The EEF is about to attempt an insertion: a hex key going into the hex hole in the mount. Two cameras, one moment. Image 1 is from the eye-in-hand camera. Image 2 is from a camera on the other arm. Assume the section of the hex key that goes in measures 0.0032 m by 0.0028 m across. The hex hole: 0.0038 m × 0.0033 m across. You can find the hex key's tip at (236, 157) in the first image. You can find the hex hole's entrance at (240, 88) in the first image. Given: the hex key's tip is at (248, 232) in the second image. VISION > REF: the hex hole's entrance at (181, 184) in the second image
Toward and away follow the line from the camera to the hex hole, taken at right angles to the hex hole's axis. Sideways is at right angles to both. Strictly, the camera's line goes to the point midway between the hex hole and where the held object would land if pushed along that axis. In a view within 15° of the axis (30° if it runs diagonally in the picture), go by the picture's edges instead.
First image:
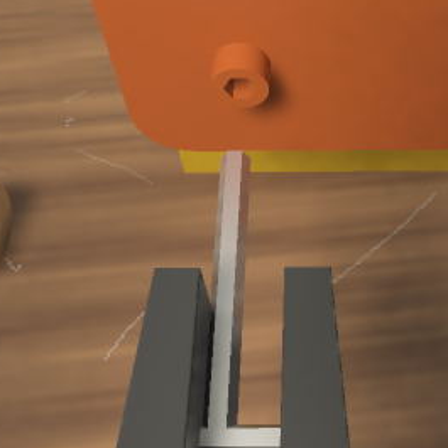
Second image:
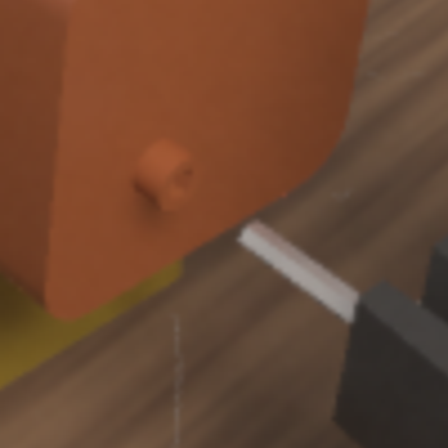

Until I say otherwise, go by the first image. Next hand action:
It's lined up and straight, so slide it straight in.
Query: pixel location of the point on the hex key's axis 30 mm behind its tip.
(218, 430)
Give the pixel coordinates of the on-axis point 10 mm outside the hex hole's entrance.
(235, 159)
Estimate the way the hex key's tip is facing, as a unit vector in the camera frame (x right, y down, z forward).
[0.00, -0.87, 0.50]
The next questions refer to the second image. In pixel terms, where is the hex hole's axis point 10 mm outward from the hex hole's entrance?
(250, 235)
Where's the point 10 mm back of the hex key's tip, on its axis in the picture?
(322, 286)
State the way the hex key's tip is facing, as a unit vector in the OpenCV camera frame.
[-0.70, -0.46, 0.55]
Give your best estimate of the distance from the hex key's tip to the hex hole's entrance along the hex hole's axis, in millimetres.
9.7 mm
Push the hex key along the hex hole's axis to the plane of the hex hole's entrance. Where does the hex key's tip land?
(181, 183)
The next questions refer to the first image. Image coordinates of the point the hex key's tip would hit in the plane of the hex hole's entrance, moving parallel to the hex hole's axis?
(240, 88)
